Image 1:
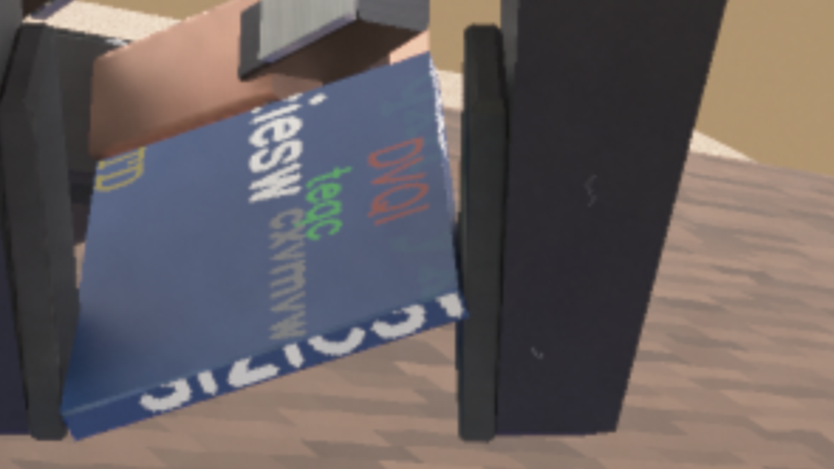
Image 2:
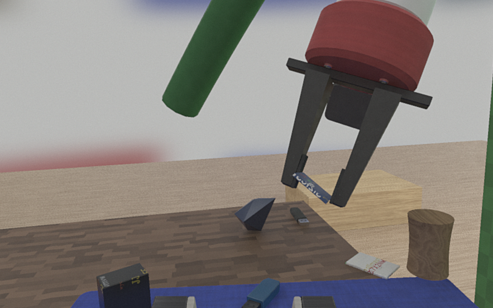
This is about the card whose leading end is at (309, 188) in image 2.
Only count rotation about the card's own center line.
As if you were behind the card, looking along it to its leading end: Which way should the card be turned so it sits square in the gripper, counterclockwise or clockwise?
clockwise

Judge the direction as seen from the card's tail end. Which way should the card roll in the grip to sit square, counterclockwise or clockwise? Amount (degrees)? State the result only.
clockwise, 19°

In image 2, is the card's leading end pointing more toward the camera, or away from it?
toward

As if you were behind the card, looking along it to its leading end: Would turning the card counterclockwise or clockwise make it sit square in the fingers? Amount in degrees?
clockwise, 19°
